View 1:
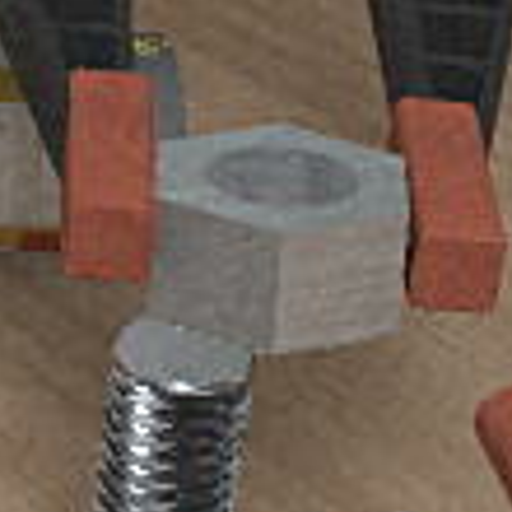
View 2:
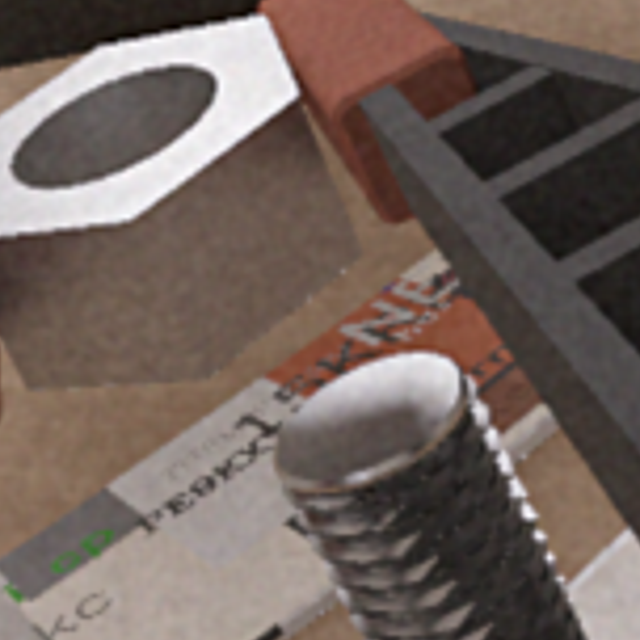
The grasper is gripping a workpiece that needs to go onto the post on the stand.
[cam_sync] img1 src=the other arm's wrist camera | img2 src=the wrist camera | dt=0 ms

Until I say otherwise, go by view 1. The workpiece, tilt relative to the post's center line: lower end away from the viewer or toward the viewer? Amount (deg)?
toward, 6°

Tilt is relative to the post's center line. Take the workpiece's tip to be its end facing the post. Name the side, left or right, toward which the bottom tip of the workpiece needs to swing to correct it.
left

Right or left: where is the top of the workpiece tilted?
left

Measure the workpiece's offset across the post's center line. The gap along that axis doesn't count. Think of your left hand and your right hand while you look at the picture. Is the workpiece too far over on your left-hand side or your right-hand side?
It's too far over on the right-hand side.

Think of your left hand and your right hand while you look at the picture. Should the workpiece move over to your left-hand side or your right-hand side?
It should move over to the left-hand side.

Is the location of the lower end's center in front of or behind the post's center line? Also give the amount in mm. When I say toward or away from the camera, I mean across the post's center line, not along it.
in front, 7.5 mm

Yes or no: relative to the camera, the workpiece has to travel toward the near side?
No
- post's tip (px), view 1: (185, 349)
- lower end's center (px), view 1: (271, 296)
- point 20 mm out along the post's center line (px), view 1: (207, 189)
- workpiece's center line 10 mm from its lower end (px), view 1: (278, 208)
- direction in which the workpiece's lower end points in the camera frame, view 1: [-0.05, 0.90, 0.42]
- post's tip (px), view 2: (366, 415)
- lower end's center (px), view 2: (185, 277)
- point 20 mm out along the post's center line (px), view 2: (248, 184)
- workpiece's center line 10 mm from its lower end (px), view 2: (133, 166)
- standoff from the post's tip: 12.7 mm
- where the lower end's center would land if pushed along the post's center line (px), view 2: (257, 411)
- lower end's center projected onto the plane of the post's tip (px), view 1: (255, 397)

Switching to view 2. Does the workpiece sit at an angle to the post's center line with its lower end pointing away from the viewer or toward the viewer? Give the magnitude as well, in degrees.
away, 7°
